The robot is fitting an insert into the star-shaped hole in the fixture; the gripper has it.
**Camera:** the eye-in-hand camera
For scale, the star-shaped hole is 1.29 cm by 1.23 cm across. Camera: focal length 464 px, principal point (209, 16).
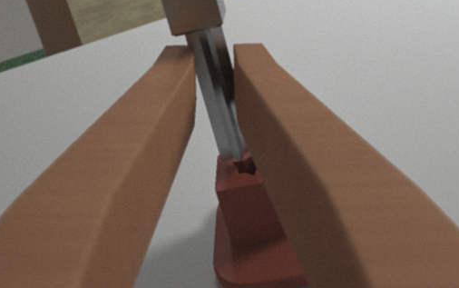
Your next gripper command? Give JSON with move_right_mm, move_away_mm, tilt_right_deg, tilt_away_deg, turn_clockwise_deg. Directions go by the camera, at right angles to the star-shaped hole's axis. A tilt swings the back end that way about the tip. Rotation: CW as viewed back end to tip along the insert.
{"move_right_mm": 2.4, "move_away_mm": -3.7, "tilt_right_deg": 0, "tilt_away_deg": 0, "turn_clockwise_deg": -2}
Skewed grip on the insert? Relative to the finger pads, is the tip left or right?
Right
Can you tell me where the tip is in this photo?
(236, 152)
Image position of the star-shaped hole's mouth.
(247, 165)
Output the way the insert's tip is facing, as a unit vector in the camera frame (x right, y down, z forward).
[0.26, 0.94, 0.24]
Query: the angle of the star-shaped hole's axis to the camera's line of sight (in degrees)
58°
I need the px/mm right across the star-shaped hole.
3.0
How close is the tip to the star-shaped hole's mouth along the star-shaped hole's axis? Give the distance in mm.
3.9 mm
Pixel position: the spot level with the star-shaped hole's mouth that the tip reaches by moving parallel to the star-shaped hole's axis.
(239, 161)
